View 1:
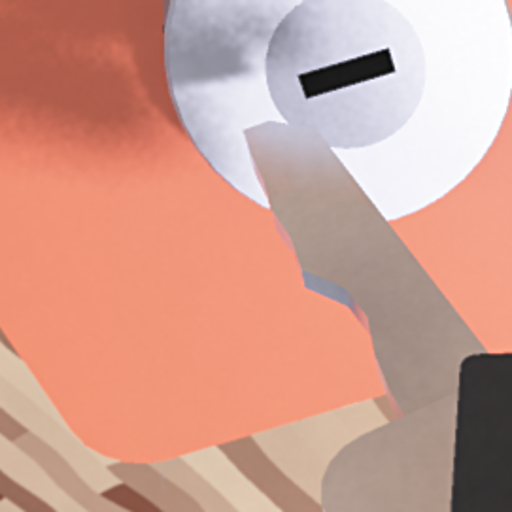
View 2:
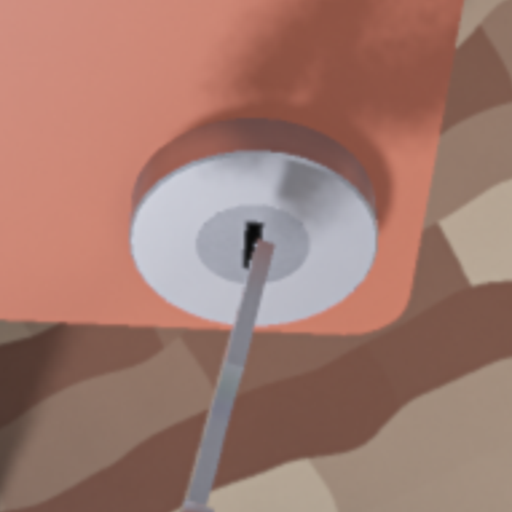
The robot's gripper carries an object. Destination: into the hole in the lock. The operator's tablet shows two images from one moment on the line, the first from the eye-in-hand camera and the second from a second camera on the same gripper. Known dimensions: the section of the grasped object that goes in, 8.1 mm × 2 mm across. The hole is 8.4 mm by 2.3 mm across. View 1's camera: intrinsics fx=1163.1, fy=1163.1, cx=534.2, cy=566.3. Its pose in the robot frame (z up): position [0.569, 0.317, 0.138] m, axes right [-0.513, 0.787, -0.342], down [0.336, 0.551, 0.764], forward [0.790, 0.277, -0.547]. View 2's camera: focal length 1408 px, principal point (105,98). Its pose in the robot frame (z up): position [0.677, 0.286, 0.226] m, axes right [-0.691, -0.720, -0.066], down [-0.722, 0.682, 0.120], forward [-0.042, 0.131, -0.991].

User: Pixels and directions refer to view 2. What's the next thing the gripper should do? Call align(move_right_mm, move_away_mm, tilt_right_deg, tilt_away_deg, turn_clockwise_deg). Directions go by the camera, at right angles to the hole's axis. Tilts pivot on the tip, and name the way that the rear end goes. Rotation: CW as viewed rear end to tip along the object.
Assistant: align(-1.5, 8.3, 15, -16, -8)
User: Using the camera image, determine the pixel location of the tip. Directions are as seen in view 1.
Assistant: (258,135)
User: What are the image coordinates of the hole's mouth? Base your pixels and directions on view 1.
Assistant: (347,73)
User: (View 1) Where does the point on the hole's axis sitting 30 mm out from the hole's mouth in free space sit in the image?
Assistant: (394,261)
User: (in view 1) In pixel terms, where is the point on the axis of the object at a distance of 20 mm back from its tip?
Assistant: (369,287)
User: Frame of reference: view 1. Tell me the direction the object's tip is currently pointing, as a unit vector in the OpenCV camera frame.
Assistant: [-0.52, -0.73, 0.43]
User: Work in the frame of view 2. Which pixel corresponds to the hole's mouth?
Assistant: (252,245)
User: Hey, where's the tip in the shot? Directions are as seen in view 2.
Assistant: (265,245)
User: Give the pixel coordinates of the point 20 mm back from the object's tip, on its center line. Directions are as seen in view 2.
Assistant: (221,405)
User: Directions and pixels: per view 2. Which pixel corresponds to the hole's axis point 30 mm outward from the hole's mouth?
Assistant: (255,447)
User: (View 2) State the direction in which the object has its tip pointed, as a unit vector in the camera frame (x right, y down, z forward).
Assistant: [0.29, -0.81, 0.51]
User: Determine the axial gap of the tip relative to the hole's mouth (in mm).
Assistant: 8.1
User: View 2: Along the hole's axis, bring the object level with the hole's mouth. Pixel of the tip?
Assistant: (264,197)
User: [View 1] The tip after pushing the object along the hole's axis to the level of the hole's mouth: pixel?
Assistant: (252,90)
